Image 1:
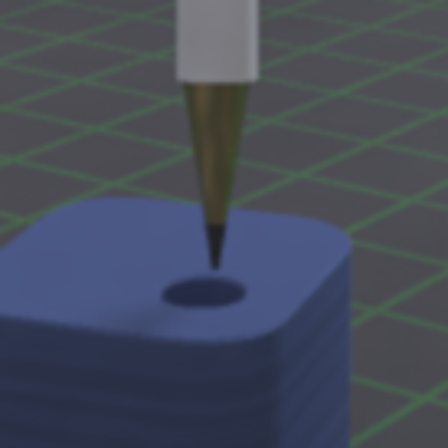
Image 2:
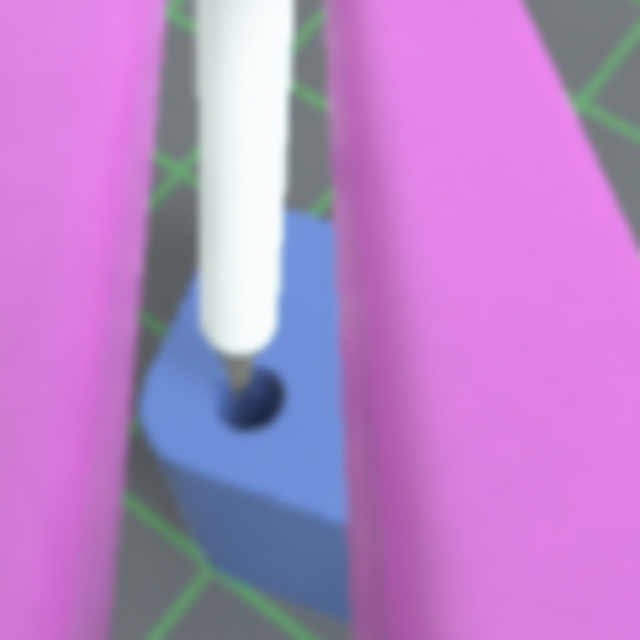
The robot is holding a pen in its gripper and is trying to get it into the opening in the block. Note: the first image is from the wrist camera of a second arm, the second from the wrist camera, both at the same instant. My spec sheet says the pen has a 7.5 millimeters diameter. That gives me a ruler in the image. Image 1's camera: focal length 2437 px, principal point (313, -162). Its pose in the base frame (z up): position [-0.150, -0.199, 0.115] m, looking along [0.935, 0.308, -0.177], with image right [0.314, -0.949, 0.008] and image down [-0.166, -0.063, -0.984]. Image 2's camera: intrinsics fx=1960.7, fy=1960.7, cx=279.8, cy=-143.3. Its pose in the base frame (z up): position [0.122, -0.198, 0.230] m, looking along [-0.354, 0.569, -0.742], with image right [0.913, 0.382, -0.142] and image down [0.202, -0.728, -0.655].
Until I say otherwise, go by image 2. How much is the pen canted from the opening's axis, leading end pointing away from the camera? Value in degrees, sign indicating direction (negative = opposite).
4
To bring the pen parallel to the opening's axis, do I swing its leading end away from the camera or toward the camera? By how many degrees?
toward, 4 degrees
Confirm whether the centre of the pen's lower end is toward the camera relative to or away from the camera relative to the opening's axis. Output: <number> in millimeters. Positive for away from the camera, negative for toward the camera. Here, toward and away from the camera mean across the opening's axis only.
-0.8
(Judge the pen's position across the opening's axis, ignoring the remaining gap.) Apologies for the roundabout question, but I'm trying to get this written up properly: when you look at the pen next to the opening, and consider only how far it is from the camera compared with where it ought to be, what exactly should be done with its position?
Move it farther from the camera
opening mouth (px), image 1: (202, 291)
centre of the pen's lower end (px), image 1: (215, 269)
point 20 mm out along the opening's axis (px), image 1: (202, 85)
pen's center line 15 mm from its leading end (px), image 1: (216, 108)
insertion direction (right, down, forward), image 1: [-0.01, 0.98, 0.18]
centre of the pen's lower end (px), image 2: (236, 396)
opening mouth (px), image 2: (248, 396)
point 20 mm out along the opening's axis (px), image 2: (218, 308)
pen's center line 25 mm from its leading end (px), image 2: (238, 284)
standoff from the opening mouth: 2.5 mm
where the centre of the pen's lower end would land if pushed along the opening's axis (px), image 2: (240, 407)
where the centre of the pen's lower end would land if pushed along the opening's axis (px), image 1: (215, 295)
